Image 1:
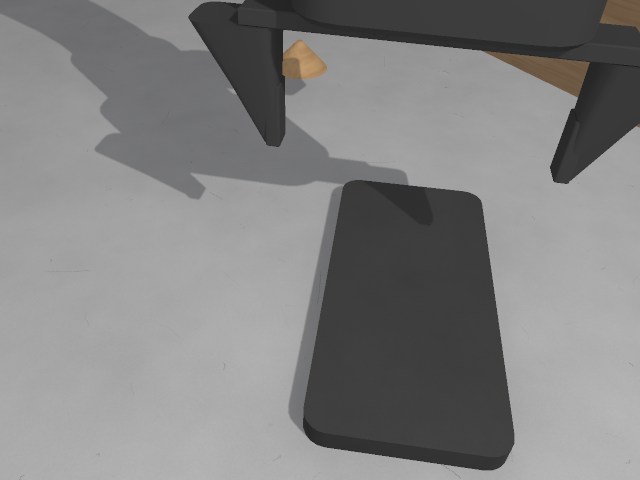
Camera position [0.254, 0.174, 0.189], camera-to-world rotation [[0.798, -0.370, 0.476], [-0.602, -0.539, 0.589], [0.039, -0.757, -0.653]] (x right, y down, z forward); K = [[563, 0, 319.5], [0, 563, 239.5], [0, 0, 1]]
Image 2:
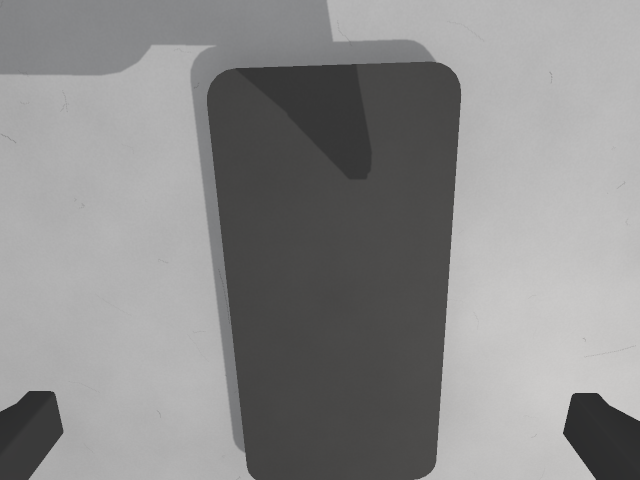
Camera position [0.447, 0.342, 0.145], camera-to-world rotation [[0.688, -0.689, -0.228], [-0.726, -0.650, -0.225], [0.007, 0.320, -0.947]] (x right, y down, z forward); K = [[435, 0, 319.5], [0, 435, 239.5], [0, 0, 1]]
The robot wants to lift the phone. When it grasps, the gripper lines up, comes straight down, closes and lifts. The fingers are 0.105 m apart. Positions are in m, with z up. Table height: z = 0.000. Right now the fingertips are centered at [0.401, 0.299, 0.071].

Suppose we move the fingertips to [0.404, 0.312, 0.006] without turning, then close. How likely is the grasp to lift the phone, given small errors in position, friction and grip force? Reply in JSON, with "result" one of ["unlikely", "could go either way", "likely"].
{"result": "could go either way"}

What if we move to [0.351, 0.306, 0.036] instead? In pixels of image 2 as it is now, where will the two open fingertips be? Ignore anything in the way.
[14, 416] and [357, 417]
